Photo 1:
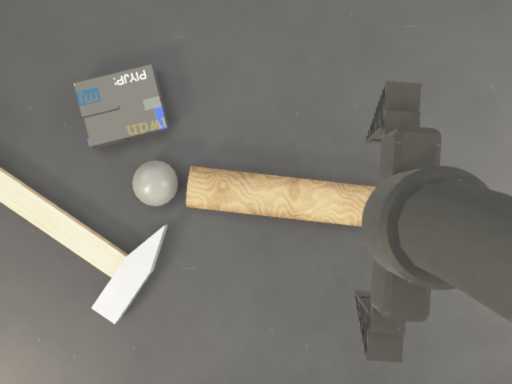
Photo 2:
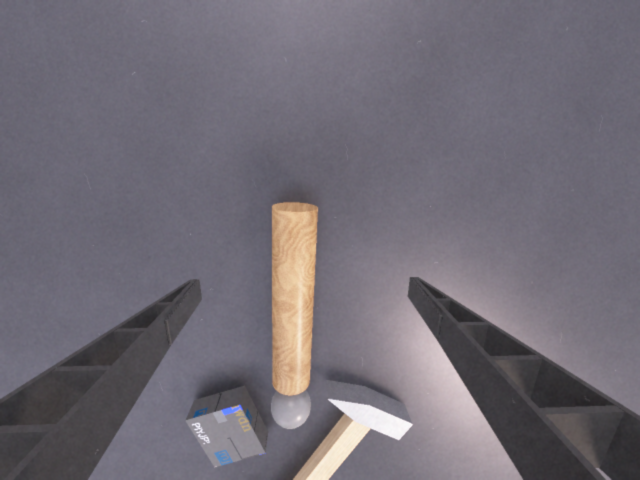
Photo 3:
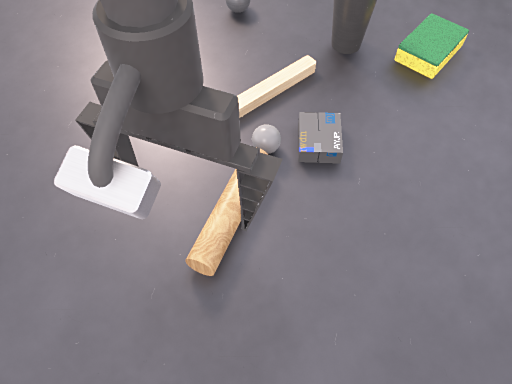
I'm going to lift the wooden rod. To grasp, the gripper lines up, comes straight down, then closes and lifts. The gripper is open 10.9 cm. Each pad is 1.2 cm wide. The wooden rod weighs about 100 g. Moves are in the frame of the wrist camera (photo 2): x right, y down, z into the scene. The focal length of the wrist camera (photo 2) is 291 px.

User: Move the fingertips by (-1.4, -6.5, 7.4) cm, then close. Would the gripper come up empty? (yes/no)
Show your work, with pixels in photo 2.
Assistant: Open fingertips: (221, 188) and (361, 189)
Their height above the table: 1.2 cm
Way in: clear.
Between the pads: nothing. They close 0.7 cm to the side of it.
Answer: yes
